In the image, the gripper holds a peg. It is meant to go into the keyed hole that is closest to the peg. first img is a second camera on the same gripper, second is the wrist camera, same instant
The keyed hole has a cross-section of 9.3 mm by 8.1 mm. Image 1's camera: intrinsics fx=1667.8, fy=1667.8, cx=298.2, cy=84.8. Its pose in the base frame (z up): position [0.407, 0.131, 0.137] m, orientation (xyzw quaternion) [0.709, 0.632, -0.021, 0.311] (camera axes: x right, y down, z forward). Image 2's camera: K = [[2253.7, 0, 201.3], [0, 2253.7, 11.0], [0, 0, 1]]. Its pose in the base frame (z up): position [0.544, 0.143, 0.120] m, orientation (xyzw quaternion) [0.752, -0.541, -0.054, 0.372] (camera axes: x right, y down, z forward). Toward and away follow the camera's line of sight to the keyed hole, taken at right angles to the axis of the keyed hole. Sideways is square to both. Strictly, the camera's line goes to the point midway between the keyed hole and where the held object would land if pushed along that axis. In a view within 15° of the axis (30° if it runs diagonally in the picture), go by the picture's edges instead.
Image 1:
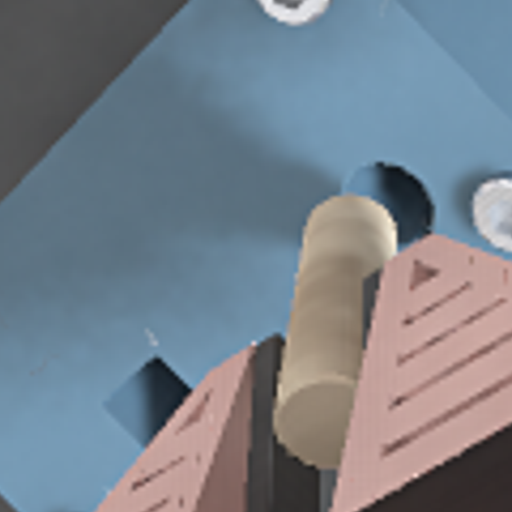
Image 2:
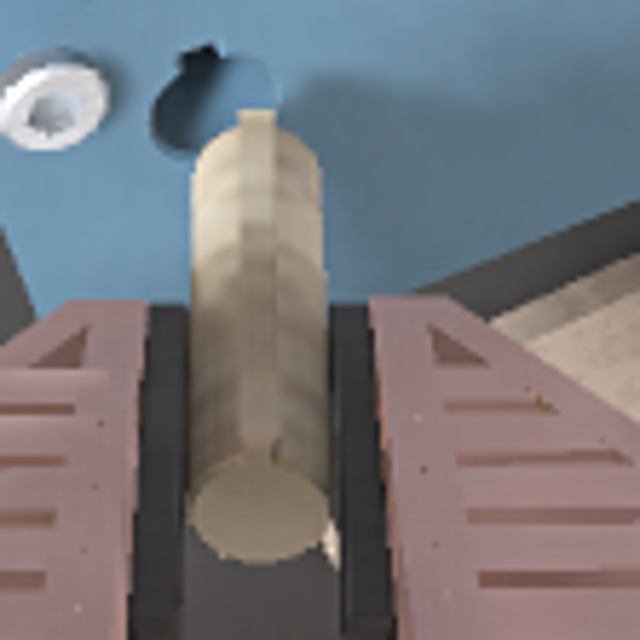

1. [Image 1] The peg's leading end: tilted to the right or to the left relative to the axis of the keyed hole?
left

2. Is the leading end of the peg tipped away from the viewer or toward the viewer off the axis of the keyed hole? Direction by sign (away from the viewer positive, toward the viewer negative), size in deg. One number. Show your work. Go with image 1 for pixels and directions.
Leading end at (350, 234)
20 mm back along its center line: (336, 357)
If it were straight, that would be at (244, 364)
The difference has a component of 52.0 px toward the viewer
At about 9.92 px/mm, that's 52.0 / 9.92 = 5.2 mm
Its back end leans asin(5.2 / 20) = 15° that way, so its leading end points away from the viewer
So: 15

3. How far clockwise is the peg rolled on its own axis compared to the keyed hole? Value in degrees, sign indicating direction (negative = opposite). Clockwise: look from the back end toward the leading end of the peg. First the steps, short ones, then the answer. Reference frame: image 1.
Across its leading end, its midline runs from (318, 254) to (383, 213)
Matched to the keyed hole, that would run from (324, 259) to (378, 207)
So it's rolled about 12° clockwise
So: 12
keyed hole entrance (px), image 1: (387, 206)
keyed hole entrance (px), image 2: (215, 109)
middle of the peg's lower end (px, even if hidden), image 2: (256, 172)
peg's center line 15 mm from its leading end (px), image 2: (258, 333)
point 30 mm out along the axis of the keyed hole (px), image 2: (398, 473)
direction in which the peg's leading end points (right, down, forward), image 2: [0.01, -0.54, 0.84]
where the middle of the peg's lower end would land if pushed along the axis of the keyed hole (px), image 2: (227, 114)
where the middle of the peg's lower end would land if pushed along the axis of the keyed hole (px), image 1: (375, 203)
